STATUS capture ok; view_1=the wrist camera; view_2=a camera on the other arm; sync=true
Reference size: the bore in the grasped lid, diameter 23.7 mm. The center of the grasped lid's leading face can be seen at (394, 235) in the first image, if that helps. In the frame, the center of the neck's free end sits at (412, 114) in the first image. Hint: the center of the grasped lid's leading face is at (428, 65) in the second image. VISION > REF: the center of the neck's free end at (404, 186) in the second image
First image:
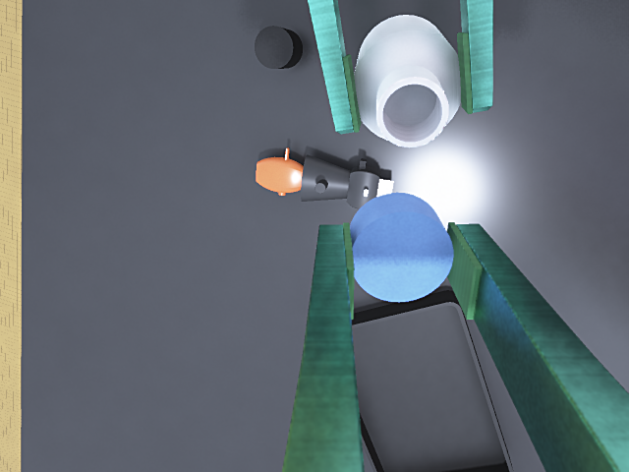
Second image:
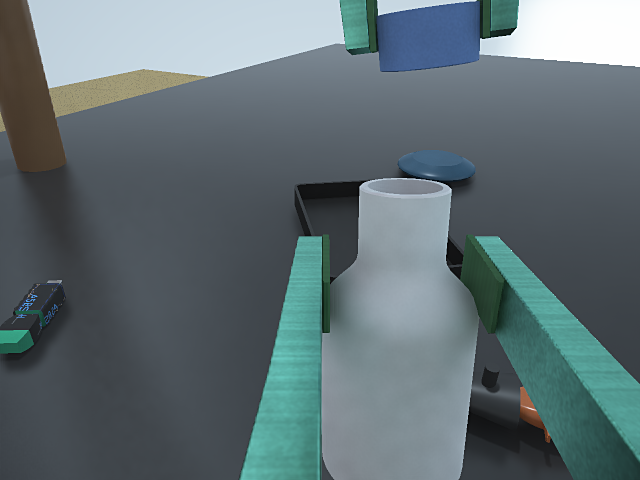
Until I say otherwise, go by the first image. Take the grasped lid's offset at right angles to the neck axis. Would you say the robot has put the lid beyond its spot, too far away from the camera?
Yes
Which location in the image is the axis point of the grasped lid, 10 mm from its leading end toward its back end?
(399, 251)
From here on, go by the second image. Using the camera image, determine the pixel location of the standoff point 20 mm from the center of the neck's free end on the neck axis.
(409, 102)
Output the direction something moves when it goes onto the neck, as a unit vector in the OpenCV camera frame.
[0.00, 0.95, 0.31]
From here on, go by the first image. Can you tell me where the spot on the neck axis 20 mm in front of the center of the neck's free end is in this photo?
(416, 134)
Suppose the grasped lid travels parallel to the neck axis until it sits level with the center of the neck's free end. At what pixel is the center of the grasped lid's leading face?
(392, 193)
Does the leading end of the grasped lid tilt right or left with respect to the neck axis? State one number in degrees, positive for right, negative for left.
-7
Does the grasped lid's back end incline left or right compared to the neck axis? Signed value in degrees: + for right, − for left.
7
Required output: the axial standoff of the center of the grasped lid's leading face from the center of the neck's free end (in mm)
29.1 mm
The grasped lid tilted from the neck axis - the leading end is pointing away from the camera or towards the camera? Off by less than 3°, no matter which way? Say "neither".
Away
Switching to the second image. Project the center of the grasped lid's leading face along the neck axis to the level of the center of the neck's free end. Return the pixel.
(421, 168)
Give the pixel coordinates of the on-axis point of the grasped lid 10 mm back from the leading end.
(427, 27)
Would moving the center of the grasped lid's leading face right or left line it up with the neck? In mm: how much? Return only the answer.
Left, 4.3 mm
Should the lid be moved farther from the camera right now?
No
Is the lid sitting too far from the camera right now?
Yes
